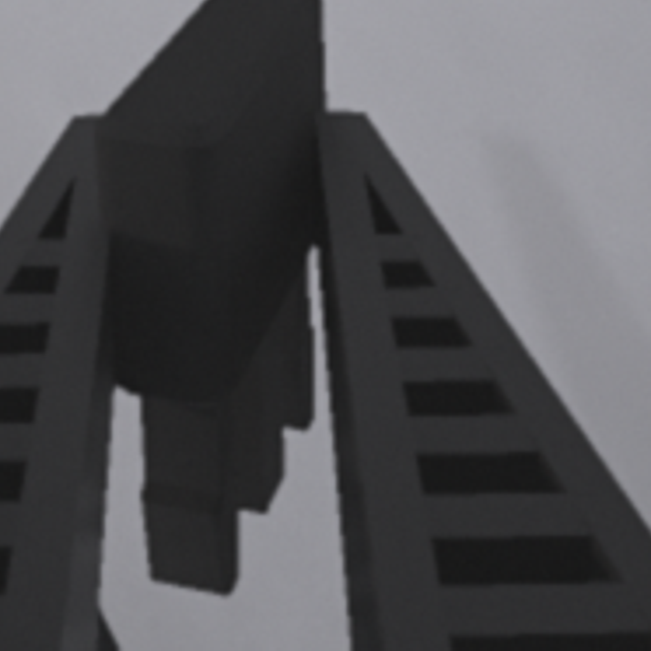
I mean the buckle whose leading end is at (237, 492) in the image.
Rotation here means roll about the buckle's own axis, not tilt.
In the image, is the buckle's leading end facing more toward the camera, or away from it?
away
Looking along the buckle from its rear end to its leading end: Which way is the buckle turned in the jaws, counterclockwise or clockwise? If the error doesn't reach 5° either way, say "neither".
clockwise
